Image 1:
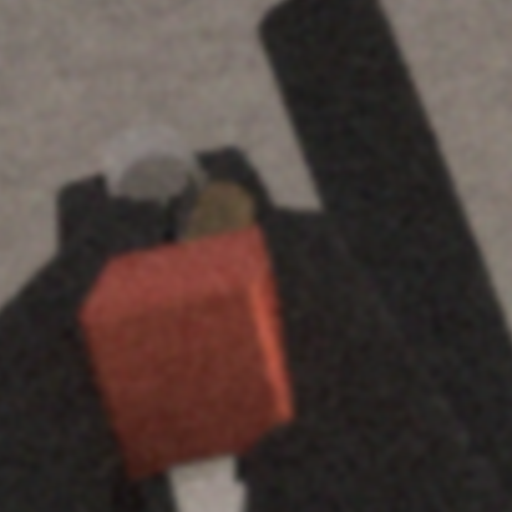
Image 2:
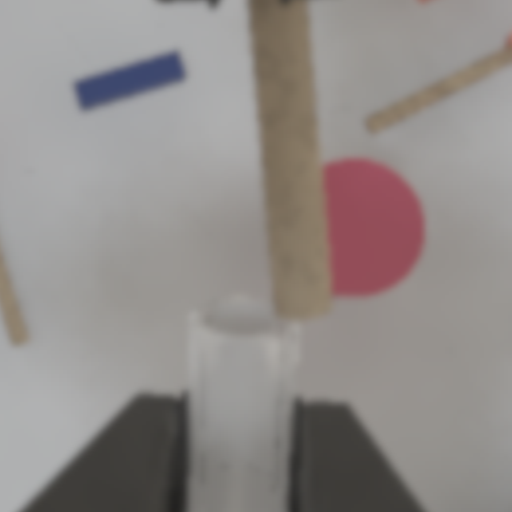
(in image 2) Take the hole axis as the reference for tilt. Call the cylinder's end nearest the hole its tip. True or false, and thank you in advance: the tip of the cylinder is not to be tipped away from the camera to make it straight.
False
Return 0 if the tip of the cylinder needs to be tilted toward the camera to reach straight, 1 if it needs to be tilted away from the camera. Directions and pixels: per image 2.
1
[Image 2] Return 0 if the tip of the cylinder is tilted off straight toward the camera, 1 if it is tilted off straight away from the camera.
0
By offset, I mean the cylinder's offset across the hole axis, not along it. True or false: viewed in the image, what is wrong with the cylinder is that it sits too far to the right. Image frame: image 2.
True
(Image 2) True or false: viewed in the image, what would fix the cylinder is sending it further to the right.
False
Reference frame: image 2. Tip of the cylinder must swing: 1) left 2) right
1
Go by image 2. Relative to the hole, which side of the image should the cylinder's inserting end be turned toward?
Left
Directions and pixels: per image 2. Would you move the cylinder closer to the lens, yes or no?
No
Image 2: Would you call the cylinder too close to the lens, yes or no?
Yes
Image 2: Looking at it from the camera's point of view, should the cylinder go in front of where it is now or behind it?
behind
